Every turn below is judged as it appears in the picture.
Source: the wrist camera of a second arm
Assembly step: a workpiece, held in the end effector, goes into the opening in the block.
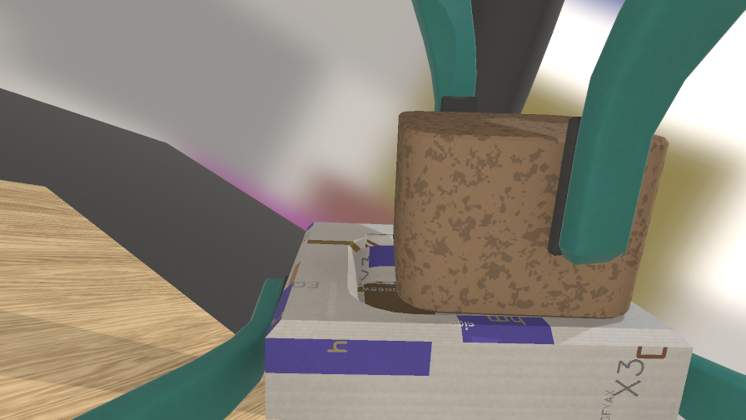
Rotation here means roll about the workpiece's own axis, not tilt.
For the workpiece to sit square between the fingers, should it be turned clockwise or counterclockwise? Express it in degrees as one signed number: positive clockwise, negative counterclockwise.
-15
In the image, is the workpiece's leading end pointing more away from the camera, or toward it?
away
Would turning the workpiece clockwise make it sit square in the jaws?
no
